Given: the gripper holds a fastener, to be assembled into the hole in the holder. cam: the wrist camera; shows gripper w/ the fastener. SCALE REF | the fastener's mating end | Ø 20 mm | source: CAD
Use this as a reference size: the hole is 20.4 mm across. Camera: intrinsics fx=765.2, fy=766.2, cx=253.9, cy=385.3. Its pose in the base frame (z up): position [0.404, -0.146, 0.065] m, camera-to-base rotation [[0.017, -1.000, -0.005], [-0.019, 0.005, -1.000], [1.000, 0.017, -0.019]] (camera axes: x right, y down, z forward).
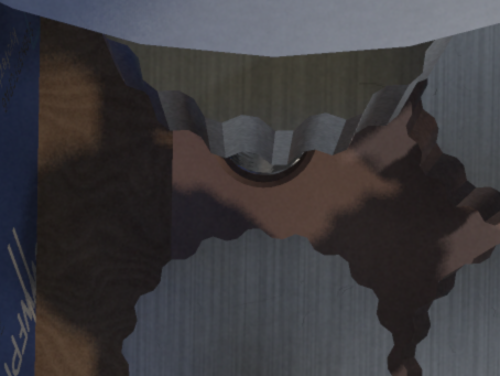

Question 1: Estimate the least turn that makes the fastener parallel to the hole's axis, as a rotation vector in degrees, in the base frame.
[-2, 0, -1]

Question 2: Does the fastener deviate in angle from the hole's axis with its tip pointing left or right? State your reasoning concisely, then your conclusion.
Tip at [264, 131]
30 mm back along its center line: [268, 77]
If it were straight, that would be at [263, 75]
The difference has a component of 4.6 px right
At about 5.67 px/mm, that's 4.6 / 5.67 = 0.8 mm
Its back end leans asin(0.8 / 30) = 2° that way, so its tip points left
Answer: Left

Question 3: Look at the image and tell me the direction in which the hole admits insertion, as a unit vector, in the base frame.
[0.00, -1.00, 0.00]

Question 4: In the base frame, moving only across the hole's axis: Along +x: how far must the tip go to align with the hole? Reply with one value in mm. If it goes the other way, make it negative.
0.0

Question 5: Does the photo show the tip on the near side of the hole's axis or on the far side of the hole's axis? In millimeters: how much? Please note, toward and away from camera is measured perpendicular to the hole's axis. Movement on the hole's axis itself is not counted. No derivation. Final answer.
0.0 mm

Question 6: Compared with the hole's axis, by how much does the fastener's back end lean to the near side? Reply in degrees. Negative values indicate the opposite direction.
1

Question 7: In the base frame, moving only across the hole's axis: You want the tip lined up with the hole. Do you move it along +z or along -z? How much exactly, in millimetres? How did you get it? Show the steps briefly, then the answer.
Move right ≈ -0.1 mm, along [0.03, 0.00, 1.00]
Move to the far side ≈ 0.0 mm, along [1.00, 0.00, -0.03]
z: -0.1 × 1.0 + 0.0 × -0.03 = -0.1 mm
Answer: -z, 0.1 mm
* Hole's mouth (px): [263, 133]
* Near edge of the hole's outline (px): [264, 180]
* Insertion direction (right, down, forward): [0.02, 0.00, 1.00]
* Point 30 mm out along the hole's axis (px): [262, 78]
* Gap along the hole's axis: 1.5 mm
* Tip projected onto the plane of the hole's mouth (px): [264, 133]
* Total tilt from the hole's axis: 2°
